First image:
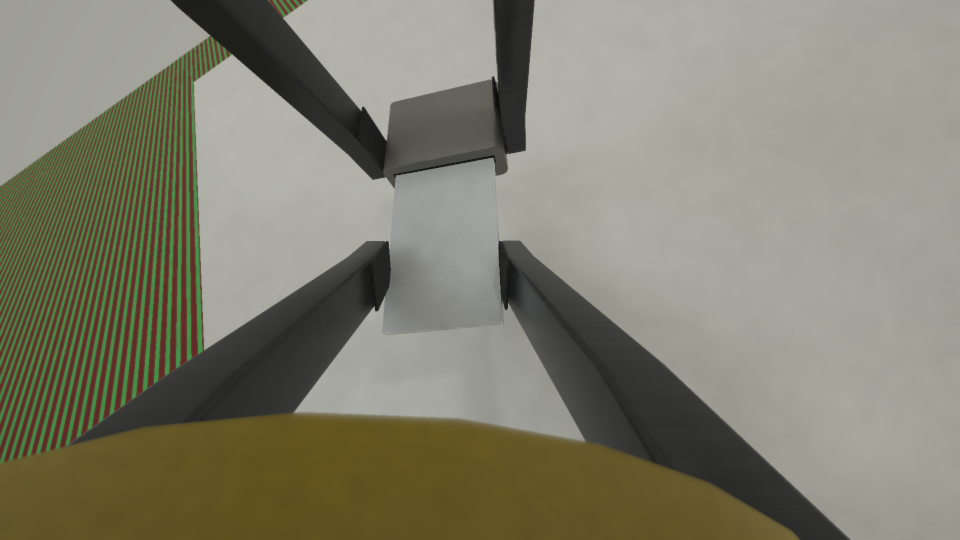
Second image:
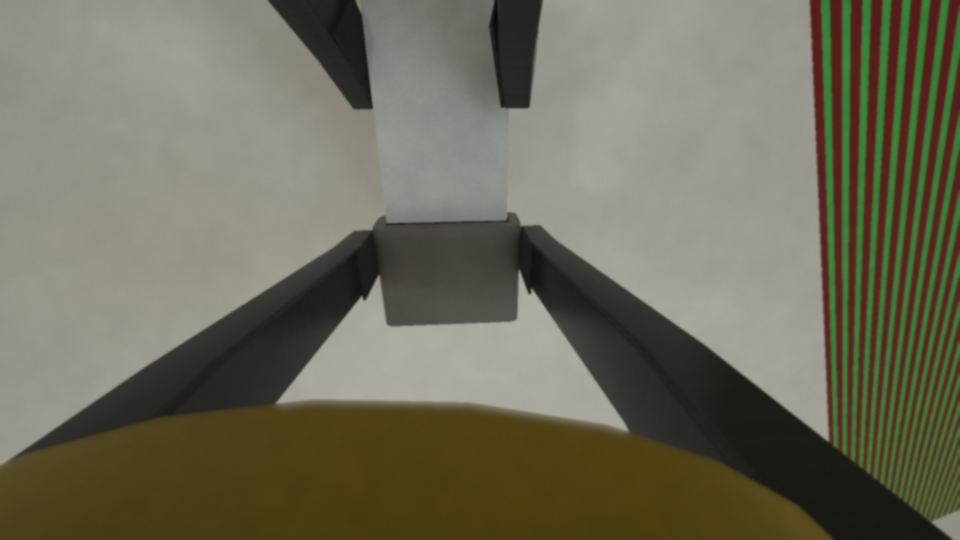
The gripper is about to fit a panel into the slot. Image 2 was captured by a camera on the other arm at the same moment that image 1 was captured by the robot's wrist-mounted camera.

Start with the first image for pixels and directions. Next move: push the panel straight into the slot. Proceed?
Yes. It's lined up and straight, so slide it straight in.

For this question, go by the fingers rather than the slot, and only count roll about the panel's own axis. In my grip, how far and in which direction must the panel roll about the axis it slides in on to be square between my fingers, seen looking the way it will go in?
16° clockwise
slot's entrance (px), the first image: [443, 169]
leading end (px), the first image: [444, 169]
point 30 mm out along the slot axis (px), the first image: [443, 223]
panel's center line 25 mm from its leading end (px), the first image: [443, 214]
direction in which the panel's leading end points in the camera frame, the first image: [-0.03, -0.90, 0.43]
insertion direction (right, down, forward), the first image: [-0.03, -0.90, 0.43]
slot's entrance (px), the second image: [448, 221]
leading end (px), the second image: [447, 220]
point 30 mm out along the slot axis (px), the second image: [443, 142]
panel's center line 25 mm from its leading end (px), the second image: [444, 155]
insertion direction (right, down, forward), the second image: [0.01, 0.91, 0.41]
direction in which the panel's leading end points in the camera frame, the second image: [0.01, 0.91, 0.41]
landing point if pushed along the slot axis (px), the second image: [447, 221]
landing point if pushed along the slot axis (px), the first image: [444, 168]
